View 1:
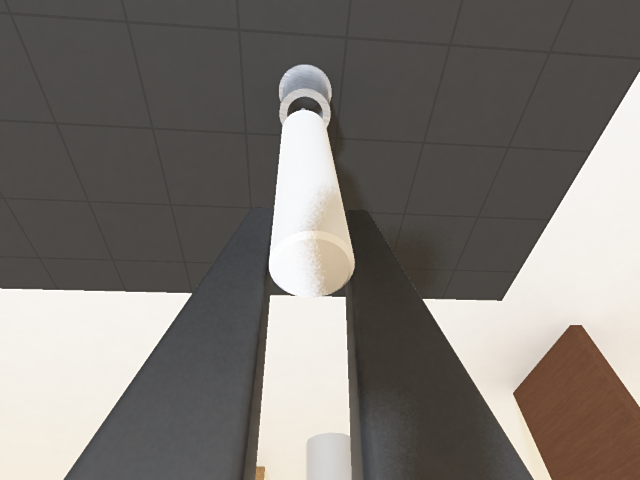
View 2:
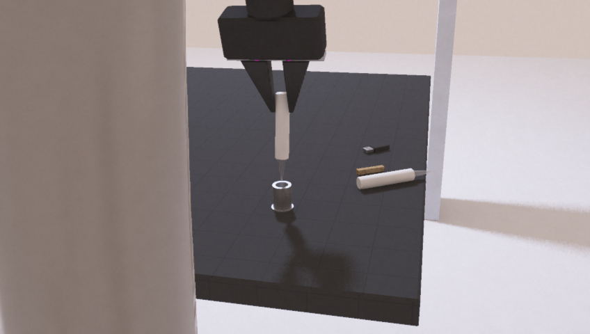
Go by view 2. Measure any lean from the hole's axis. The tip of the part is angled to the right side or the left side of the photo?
It is angled to the left side.
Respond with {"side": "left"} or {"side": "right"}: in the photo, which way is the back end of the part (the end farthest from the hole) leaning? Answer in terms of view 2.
{"side": "right"}
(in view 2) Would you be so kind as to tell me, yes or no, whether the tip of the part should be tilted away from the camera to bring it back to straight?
Yes
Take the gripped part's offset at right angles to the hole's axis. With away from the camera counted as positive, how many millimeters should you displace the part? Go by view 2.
-3 mm
